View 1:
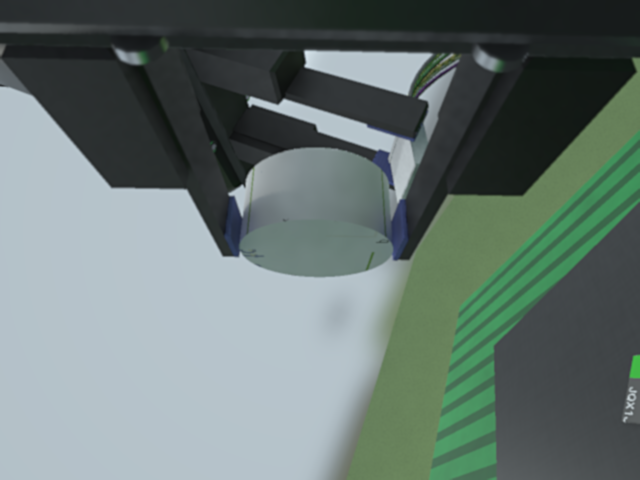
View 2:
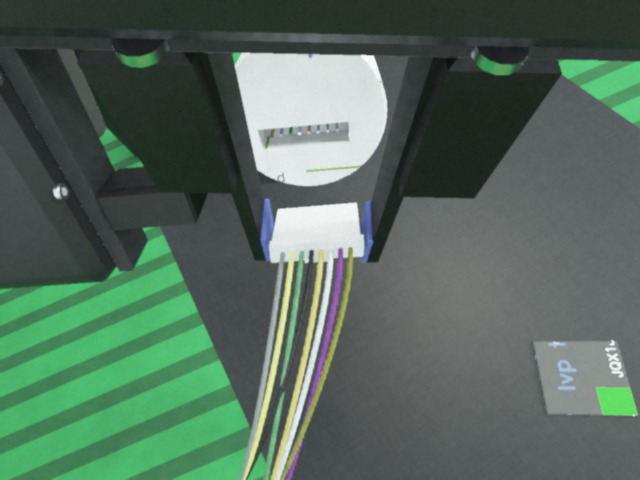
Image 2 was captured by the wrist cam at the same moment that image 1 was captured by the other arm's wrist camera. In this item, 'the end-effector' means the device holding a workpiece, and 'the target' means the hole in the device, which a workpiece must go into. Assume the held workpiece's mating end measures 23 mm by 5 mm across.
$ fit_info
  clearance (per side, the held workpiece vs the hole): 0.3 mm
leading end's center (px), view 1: [414, 186]
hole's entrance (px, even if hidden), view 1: [333, 188]
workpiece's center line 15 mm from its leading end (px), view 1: [405, 144]
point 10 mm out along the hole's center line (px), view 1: [333, 159]
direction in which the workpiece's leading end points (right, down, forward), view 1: [0.07, 0.91, -0.41]
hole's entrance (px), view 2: [304, 135]
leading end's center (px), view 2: [318, 212]
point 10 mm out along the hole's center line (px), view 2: [302, 154]
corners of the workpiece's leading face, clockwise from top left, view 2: [278, 208], [356, 202], [357, 217], [280, 223]
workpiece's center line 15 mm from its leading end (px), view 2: [316, 242]
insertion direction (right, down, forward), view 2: [0.01, -0.63, 0.77]
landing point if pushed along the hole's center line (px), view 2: [318, 208]
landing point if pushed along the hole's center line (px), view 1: [414, 192]
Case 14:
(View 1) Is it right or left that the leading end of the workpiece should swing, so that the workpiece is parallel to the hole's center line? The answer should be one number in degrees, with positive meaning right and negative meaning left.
-5.1
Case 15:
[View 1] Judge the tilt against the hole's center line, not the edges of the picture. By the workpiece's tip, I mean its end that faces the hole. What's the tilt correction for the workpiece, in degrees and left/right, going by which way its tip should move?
5.1° left
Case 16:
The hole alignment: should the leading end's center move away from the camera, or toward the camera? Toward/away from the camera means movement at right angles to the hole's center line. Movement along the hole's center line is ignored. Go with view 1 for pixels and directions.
toward
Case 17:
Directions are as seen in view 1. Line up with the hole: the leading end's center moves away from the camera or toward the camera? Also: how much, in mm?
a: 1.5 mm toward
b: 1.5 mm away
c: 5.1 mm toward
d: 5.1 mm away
c
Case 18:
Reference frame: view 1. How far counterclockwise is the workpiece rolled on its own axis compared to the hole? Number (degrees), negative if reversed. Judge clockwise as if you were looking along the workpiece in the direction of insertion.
0.4
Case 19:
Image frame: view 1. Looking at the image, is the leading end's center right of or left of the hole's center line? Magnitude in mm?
right, 23.4 mm
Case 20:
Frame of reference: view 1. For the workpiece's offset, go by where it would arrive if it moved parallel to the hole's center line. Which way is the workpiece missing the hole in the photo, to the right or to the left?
It's missing it to the right.
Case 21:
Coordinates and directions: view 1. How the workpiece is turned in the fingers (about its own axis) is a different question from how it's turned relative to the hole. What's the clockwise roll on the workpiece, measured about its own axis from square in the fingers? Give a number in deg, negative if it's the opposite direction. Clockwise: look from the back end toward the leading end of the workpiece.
-7.1
